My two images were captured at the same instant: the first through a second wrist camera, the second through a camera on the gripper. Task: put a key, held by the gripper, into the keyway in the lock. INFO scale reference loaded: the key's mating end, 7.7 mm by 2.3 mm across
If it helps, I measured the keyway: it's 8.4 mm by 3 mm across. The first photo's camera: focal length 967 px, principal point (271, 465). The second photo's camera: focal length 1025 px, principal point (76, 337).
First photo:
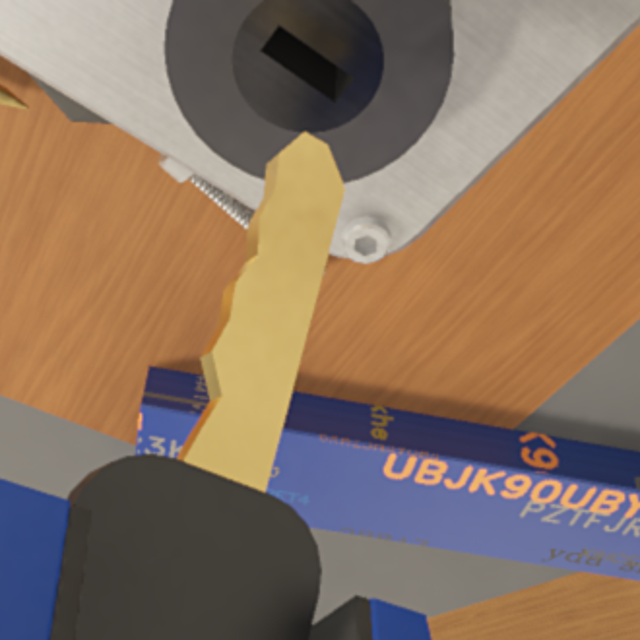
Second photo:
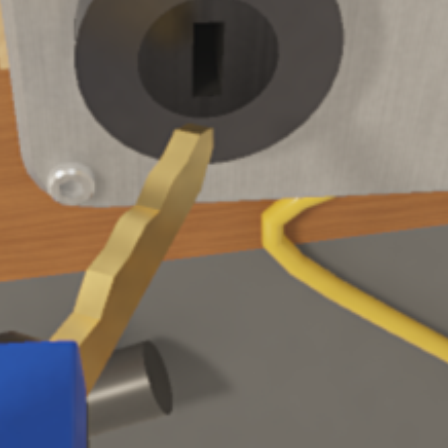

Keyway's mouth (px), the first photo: (307, 64)
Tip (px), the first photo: (309, 144)
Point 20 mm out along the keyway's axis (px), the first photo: (295, 198)
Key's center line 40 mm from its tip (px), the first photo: (182, 598)
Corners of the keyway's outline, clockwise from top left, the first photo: (278, 24), (354, 78), (334, 102), (259, 50)
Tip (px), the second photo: (200, 135)
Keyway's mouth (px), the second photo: (207, 60)
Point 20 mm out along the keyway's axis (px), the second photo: (226, 196)
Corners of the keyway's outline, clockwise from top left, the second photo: (193, 22), (224, 20), (221, 95), (191, 96)
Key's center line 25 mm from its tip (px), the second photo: (85, 335)
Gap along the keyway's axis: 9 mm
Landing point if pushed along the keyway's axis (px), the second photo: (193, 75)
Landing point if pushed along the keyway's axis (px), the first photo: (314, 86)

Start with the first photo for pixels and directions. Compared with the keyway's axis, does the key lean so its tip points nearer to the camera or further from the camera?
Nearer

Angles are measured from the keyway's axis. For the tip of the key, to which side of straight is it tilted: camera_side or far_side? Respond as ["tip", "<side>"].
["tip", "camera_side"]

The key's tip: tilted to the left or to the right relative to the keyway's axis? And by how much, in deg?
Right, 9.5°

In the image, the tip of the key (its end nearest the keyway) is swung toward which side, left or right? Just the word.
right

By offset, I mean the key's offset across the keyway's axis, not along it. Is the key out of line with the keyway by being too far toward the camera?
No

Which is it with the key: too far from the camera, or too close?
Too far from the camera, 2 mm.

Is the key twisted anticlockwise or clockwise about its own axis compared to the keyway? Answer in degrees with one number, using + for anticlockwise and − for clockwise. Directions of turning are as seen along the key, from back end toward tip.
+2.2

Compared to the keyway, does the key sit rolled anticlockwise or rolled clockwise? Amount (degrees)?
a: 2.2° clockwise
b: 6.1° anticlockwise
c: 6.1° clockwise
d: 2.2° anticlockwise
d
